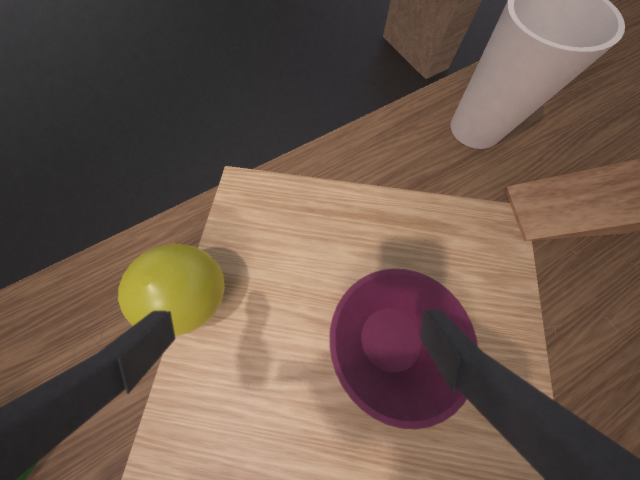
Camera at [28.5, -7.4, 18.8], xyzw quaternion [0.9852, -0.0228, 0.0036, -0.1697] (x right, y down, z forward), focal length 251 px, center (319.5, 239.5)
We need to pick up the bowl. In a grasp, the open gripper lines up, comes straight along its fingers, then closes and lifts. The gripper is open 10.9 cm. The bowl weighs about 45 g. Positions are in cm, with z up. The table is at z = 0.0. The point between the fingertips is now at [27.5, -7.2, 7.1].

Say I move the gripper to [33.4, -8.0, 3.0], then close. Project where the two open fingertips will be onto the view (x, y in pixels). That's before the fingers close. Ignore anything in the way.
[310, 334] and [496, 334]

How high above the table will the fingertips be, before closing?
3.0 cm

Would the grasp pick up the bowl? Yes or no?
Yes

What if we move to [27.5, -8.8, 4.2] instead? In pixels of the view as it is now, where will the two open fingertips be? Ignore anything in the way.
[199, 357] and [406, 357]

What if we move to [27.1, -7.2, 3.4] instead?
[201, 326] and [389, 325]
